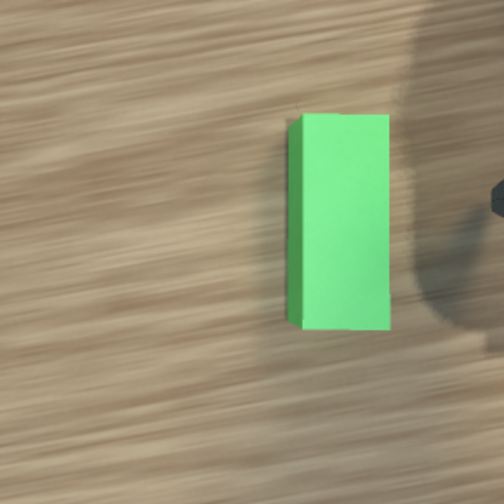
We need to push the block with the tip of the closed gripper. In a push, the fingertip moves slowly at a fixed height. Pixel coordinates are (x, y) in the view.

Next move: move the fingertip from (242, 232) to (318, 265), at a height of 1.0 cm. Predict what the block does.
It slides, and turns counterclockwise by about 15° (seen from above).
